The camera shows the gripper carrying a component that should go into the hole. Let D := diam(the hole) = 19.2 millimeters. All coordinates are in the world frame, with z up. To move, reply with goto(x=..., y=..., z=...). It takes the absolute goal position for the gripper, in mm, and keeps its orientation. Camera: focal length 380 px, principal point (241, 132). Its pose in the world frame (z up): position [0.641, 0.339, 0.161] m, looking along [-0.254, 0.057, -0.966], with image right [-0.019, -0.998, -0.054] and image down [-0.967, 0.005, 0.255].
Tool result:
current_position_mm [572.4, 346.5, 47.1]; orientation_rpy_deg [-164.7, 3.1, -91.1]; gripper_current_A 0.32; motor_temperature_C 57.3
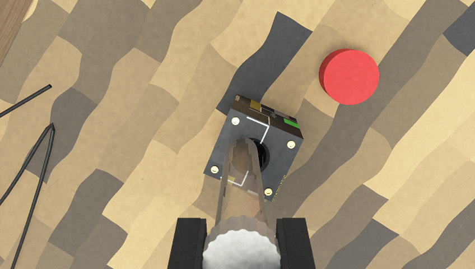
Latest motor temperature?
57.3 C
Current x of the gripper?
572.4
